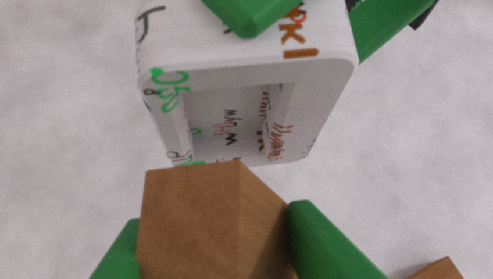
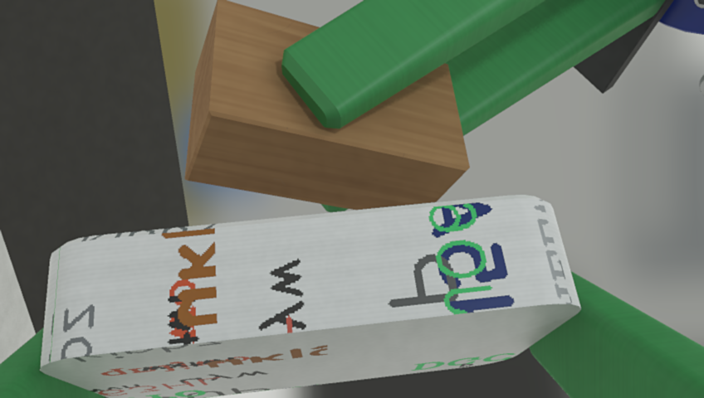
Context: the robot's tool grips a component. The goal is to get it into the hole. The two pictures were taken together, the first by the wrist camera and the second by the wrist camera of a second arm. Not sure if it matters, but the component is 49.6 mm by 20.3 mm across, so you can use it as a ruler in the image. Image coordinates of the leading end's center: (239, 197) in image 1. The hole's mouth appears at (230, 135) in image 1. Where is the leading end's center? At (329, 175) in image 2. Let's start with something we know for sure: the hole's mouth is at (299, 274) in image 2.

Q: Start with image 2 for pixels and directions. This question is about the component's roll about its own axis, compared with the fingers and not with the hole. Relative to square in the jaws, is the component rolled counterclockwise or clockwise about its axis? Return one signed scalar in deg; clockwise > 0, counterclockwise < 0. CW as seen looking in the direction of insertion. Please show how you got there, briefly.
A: Across its leading end, its midline runs from (198, 150) to (440, 197)
Square in the fingers, that would run from (198, 181) to (457, 170)
So it's rolled about 23° counterclockwise
Answer: -23

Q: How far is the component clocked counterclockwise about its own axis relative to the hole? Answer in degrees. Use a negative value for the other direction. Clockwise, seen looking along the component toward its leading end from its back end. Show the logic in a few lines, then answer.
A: Across its leading end, its midline runs from (198, 150) to (440, 197)
Matched to the hole, that would run from (198, 181) to (457, 169)
So it's rolled about 23° counterclockwise
Answer: 23

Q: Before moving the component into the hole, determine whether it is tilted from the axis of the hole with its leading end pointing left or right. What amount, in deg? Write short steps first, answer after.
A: Leading end at (329, 175)
10 mm back along its center line: (326, 134)
If it were straight, that would be at (324, 130)
The difference has a component of 2.6 px right
At about 5.12 px/mm, that's 2.6 / 5.12 = 0.5 mm
Its back end leans asin(0.5 / 10) = 3° that way, so its leading end points left
Answer: left, 3 degrees

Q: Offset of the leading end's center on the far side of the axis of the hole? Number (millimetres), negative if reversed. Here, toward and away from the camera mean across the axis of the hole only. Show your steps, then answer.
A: Image 2: leading end at (329, 175), hole at (299, 274)
Image 1: leading end at (239, 197), hole at (230, 135)
Let g be the gap along the axis, d the offset away from image 2's camera, and s the offset to the right in image 2
s ≈ 7.1 mm
In image 2 it looks 17.9 mm out along the axis: 0.95 g - 0.31 d + 0.01 s = 17.9
In image 1 it looks 0.3 mm across the axis (right is positive): -1.0 d + 0.06 s = 0.3
Solving: g = 18.8 mm, d = 0.1 mm
Answer: 0.1

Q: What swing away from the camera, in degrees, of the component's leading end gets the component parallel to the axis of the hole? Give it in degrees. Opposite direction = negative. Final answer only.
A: 8

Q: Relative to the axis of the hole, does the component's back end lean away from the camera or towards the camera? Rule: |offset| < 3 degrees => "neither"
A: away
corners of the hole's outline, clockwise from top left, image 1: (175, 96), (285, 87), (266, 160), (194, 167)
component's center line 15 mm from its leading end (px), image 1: (237, 261)
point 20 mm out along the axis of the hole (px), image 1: (239, 208)
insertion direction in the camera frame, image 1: [-0.12, -0.93, 0.34]
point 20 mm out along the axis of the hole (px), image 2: (290, 173)
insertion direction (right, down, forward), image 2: [0.12, 0.90, -0.42]
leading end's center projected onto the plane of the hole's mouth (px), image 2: (340, 270)
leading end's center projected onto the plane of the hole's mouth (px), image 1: (230, 125)
